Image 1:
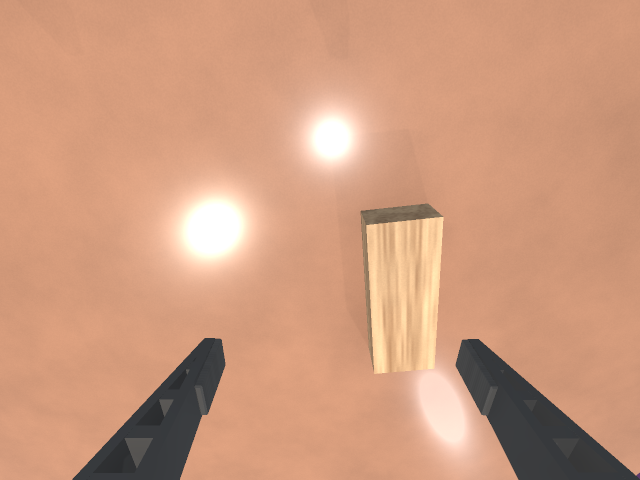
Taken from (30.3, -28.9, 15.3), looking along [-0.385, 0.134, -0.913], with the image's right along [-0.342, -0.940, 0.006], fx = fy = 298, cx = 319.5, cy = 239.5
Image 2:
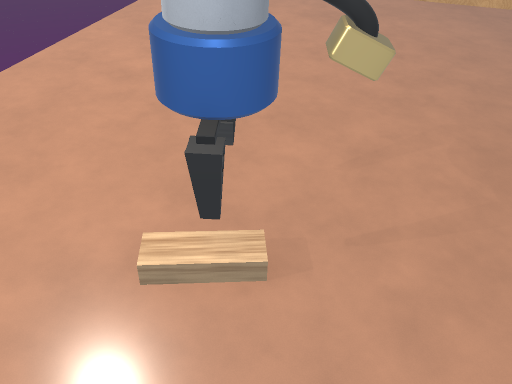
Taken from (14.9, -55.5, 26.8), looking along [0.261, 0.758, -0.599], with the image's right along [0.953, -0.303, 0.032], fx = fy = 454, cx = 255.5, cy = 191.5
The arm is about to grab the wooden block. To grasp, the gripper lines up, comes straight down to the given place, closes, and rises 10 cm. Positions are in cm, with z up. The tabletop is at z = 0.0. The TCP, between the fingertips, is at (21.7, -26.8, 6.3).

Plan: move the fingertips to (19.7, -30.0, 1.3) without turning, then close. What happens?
It's held firmly, and lifts cleanly.

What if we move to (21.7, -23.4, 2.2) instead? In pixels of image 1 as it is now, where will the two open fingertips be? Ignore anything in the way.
(190, 310) and (362, 310)
